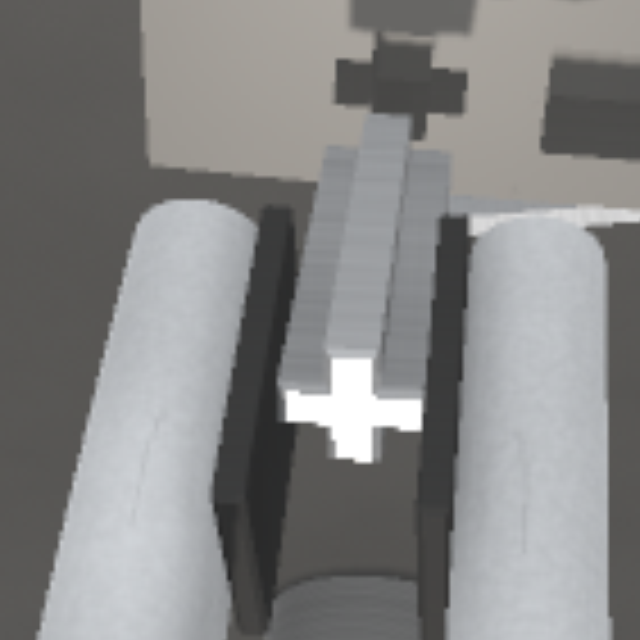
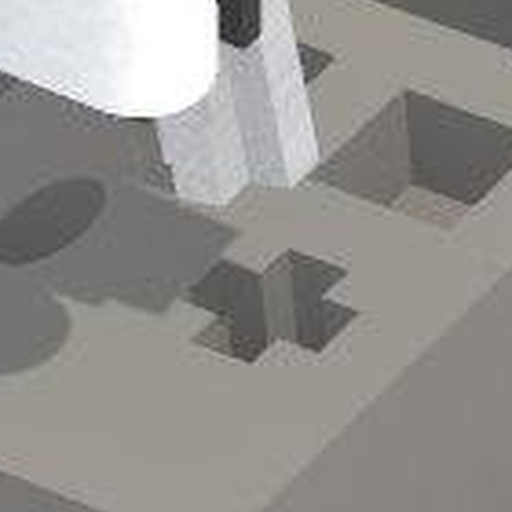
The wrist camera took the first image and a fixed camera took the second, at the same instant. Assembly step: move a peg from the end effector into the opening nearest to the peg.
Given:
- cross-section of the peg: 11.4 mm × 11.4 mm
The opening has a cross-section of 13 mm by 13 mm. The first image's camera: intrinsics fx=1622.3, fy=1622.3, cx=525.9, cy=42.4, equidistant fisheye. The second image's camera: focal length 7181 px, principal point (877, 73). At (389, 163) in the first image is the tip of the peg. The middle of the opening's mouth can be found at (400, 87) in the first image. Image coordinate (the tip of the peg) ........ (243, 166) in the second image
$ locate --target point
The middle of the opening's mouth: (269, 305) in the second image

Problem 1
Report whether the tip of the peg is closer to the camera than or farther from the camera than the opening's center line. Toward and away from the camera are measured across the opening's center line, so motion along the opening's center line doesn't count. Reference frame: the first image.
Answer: Closer
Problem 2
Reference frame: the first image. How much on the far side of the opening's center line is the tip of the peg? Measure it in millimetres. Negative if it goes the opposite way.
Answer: -1.2
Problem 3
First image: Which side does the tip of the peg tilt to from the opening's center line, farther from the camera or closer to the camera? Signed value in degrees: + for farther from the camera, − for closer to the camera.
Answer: 6
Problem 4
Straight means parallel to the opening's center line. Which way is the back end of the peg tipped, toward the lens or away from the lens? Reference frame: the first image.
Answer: Toward the lens
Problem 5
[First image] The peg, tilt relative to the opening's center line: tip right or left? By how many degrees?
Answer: 1° right
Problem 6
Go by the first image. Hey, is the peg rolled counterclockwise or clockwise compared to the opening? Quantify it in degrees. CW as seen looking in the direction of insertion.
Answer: 3° counterclockwise
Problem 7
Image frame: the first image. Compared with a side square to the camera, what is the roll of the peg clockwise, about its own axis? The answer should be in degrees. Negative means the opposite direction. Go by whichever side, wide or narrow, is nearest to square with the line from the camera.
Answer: -7
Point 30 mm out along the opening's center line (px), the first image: (372, 304)
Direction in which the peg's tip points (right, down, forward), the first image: [0.01, -0.49, 0.87]
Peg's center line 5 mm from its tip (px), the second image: (231, 112)
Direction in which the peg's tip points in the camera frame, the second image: [0.12, 0.82, 0.56]
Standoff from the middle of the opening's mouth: 13.0 mm
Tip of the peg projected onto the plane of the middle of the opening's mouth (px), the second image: (256, 301)
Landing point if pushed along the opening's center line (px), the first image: (400, 78)
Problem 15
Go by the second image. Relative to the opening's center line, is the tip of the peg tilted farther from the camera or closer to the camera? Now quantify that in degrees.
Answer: 4° closer
